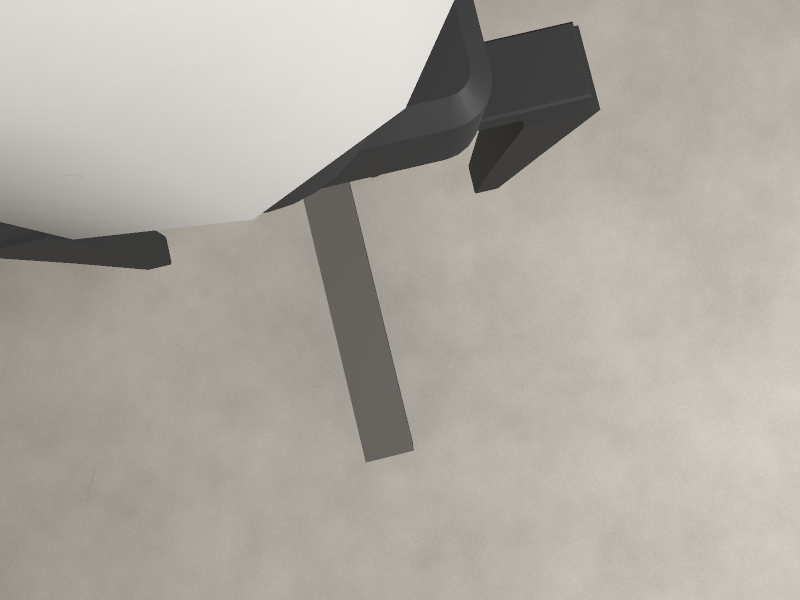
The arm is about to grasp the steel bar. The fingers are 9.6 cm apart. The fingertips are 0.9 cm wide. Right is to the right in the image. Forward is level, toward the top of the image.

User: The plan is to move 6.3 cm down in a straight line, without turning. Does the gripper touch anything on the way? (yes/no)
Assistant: no
